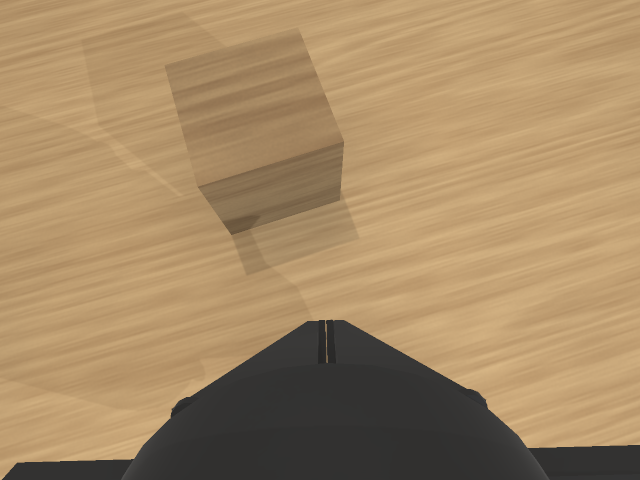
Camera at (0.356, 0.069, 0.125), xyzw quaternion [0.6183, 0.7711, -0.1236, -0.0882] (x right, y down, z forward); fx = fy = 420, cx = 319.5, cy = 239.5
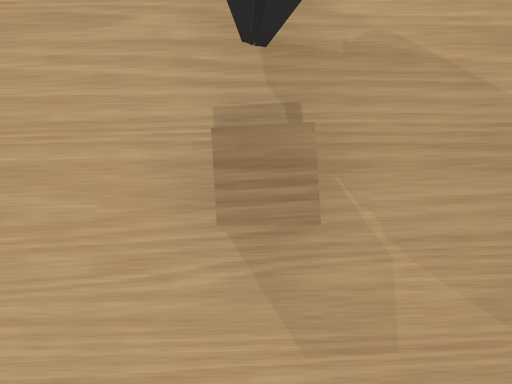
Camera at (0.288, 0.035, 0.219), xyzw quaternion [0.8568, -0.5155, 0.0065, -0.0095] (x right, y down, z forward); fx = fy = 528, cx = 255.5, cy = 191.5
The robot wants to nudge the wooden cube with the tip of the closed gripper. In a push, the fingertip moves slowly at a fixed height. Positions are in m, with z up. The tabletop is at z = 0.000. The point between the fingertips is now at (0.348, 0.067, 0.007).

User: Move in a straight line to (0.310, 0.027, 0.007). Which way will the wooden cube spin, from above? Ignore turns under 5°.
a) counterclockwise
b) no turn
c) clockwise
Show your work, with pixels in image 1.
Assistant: The push goes from (326, 340) to (227, 186).
In image 1, it goes mostly up.
The center of mass is at (261, 140). Projected to the push's height, it's at (267, 158).
The push's line passes left of the center of mass.
Pushing up, left of the center of mass, turns it clockwise.
Answer: c
